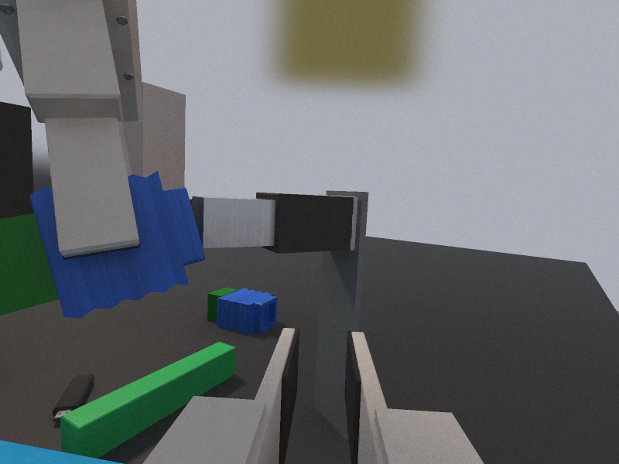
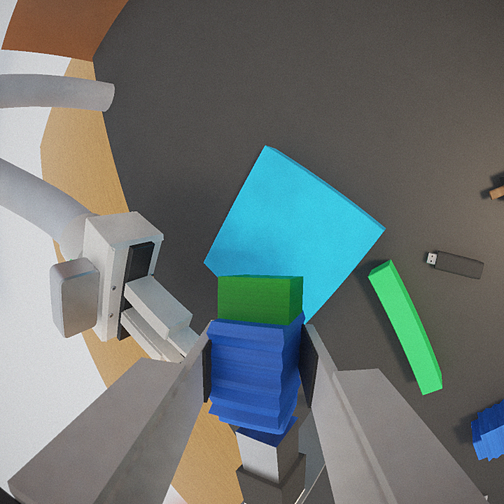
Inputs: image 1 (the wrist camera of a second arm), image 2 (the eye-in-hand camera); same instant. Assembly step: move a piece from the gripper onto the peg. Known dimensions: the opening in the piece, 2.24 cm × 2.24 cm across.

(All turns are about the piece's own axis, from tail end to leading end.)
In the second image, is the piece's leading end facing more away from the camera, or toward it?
Away
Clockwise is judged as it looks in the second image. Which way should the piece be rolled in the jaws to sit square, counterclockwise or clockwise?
Counterclockwise
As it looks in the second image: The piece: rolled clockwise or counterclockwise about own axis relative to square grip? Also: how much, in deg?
Clockwise, 18 degrees
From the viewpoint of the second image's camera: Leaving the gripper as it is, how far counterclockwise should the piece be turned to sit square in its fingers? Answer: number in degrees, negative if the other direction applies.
18
